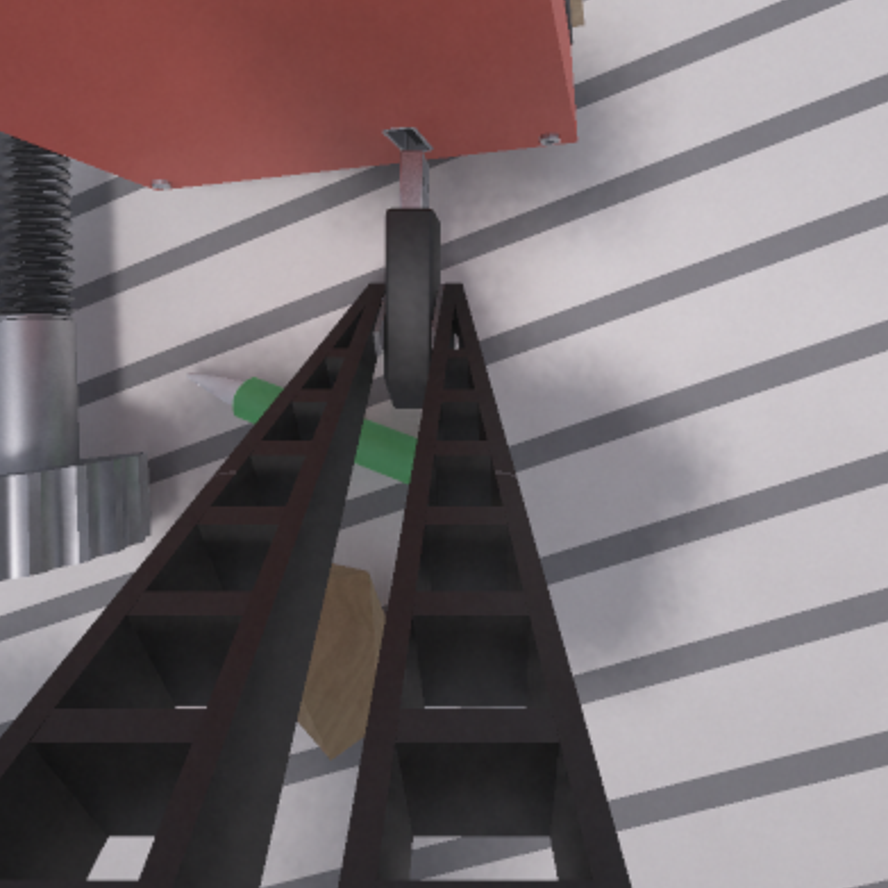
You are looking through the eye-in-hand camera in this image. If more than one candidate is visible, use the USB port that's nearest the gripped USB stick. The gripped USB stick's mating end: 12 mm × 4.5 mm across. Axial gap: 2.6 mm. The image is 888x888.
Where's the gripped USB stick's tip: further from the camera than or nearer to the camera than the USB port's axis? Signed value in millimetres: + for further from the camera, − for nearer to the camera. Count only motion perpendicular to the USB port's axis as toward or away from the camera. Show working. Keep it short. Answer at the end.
Tip at (415,158), USB port at (408,140)
Gap along the axis ≈ 2.6 mm
Pushed straight in, it lands at (414,146)
Its miss has a component of 5.3 px further from the camera
Scale that way ≈ 1.74 px/mm
Offset = 5.3 / 1.74 = 3.0 mm
So: 3.0
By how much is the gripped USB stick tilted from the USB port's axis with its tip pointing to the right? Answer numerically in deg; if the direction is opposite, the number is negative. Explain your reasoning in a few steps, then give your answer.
Tip at (415,158)
50 mm back along its center line: (413,400)
If it were straight, that would be at (424,401)
The difference has a component of 11.6 px to the left
At about 5.03 px/mm, that's 11.6 / 5.03 = 2.3 mm
Its tail end leans asin(2.3 / 50) = 3° that way, so its tip points to the right
So: 3
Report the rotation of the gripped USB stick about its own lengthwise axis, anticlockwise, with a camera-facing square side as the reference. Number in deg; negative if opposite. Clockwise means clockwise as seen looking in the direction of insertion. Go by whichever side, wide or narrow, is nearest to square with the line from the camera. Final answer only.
8
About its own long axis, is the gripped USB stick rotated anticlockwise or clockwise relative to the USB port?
Clockwise
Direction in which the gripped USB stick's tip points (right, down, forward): [0.00, -1.00, 0.06]
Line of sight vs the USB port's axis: 69°
